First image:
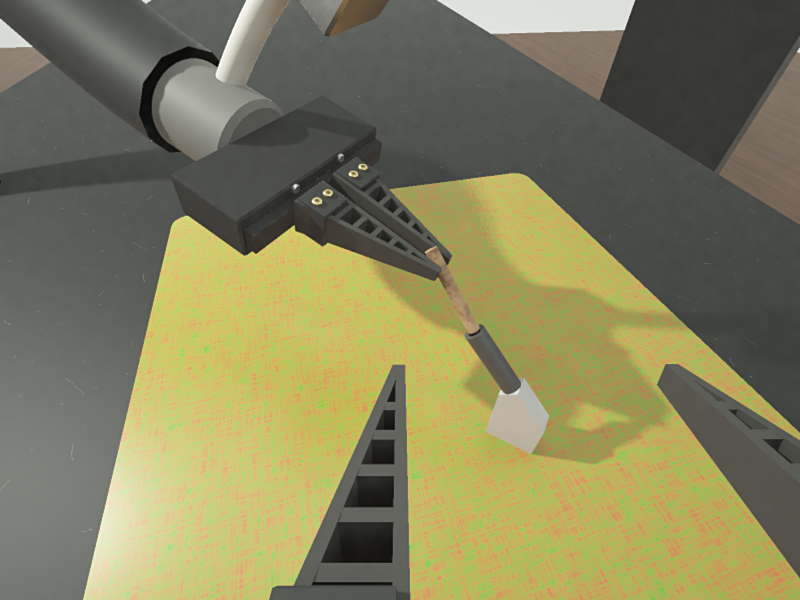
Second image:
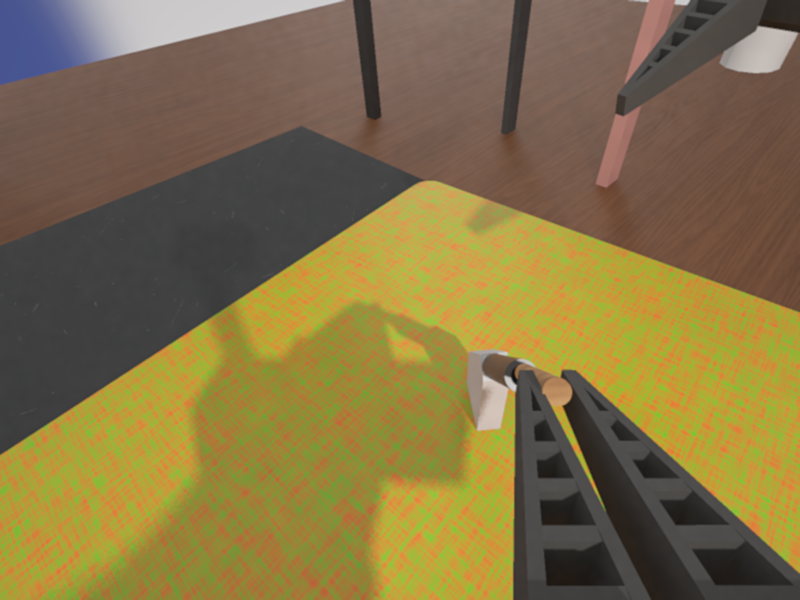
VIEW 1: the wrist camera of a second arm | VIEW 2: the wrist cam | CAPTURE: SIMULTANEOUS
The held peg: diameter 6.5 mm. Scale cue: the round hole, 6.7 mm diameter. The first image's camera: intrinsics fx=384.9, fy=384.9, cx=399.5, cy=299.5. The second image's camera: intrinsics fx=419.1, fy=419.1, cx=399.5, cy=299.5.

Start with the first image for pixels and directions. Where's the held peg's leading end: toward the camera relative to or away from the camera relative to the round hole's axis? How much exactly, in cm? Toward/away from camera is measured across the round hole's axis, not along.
toward, 0.1 cm

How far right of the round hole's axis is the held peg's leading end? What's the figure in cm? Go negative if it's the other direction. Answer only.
0.0

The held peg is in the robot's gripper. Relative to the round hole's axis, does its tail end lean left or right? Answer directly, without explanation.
right

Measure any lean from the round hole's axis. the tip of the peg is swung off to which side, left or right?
left

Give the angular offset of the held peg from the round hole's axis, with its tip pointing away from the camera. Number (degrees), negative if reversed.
-5.0

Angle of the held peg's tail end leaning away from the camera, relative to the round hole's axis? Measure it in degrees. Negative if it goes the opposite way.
+5.0
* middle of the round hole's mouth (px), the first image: [474, 331]
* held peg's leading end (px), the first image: [473, 330]
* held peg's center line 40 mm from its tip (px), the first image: [438, 262]
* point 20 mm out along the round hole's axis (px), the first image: [454, 302]
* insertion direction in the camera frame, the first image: [0.56, 0.76, 0.32]
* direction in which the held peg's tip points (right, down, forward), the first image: [0.48, 0.84, 0.24]
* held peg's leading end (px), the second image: [524, 373]
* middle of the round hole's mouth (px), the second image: [521, 375]
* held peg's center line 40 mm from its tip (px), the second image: [550, 387]
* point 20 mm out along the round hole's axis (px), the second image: [540, 382]
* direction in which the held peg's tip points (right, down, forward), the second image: [0.14, 0.08, 0.99]
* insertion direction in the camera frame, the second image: [0.01, 0.08, 1.00]
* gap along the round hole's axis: 0.2 cm
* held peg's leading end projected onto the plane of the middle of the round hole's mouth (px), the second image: [523, 372]
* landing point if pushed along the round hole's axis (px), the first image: [475, 332]
